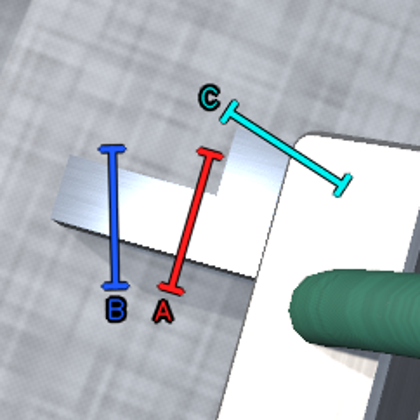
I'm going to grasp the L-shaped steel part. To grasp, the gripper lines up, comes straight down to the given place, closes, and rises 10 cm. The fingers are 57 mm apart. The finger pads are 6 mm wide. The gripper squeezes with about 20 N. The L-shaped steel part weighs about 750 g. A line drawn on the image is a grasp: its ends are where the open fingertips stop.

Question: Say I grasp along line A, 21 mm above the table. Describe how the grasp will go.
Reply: It's held firmly, and lifts cleanly.
